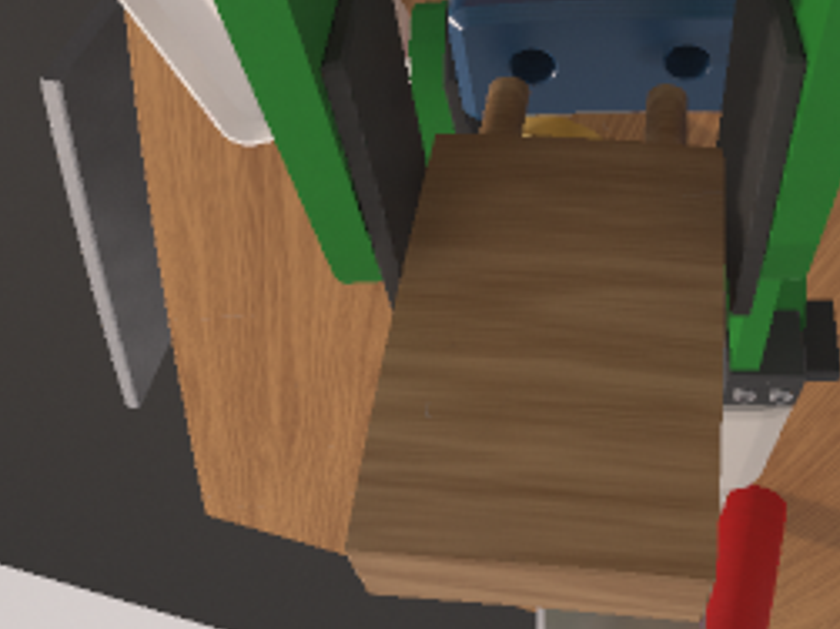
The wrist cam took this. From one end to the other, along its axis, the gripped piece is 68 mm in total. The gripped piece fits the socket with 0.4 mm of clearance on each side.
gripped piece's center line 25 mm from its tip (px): (571, 231)
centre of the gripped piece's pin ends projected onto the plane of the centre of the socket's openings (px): (587, 69)
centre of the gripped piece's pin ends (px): (588, 91)
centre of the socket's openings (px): (609, 64)
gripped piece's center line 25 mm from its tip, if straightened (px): (595, 230)

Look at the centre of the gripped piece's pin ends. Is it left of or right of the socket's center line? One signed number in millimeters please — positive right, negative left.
-3

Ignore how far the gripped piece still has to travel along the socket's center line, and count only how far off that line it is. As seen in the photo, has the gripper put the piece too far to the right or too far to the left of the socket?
It has put it too far to the left.
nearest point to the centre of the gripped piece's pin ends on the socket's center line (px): (611, 86)

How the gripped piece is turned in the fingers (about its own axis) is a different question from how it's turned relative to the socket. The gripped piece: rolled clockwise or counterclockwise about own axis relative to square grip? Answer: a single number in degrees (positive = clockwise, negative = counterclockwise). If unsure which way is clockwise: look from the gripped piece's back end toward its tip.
0.0
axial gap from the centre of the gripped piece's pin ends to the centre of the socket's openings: 5 mm

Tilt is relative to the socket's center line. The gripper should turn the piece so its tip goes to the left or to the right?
So the tip goes to the left.
